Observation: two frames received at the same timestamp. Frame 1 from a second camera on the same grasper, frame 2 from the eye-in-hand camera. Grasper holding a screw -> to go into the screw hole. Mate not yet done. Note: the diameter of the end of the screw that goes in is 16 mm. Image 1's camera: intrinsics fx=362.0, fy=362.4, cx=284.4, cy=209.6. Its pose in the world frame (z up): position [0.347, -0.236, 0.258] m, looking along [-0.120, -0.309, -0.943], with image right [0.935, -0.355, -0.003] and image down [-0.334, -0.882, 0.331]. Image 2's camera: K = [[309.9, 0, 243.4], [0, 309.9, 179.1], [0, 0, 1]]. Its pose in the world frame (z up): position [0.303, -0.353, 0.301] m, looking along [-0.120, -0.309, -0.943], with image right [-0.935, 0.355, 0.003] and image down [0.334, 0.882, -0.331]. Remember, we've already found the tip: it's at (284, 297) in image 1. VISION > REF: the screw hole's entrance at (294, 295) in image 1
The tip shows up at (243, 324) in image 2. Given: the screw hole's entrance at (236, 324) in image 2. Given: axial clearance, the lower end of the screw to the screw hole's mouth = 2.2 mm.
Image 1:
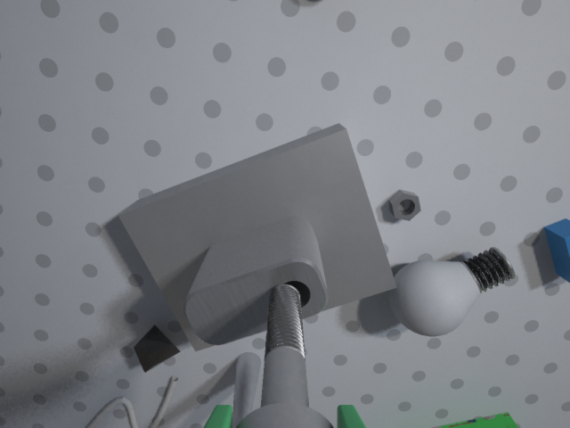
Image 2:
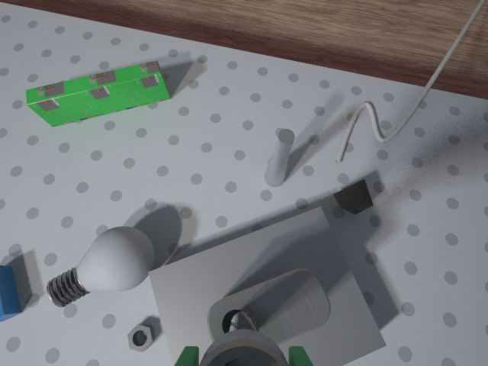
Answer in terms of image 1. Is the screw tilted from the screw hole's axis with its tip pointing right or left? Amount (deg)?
0°

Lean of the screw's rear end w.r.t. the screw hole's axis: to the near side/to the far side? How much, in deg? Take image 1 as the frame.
Near side, 5°

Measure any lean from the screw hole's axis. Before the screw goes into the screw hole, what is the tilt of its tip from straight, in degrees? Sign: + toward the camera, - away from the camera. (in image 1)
-5°

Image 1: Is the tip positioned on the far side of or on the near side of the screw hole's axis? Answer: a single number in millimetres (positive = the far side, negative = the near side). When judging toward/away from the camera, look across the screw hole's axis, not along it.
0.0

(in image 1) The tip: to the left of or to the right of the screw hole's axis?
Left

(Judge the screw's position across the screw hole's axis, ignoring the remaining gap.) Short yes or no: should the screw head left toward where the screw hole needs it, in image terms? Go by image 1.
No
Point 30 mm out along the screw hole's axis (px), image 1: (295, 332)
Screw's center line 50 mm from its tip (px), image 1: (284, 361)
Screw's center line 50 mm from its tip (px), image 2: (243, 347)
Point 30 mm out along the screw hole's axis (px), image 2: (234, 330)
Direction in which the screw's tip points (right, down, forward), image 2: [0.00, 0.25, 0.97]
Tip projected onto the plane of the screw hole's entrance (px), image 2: (243, 324)
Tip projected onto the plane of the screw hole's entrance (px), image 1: (284, 295)

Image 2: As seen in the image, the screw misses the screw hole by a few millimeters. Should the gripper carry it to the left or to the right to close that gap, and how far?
To the left, 4.8 mm

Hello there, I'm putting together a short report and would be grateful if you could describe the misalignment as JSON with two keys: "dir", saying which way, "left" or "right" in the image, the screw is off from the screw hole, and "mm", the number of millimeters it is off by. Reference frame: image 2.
{"dir": "right", "mm": 4.8}
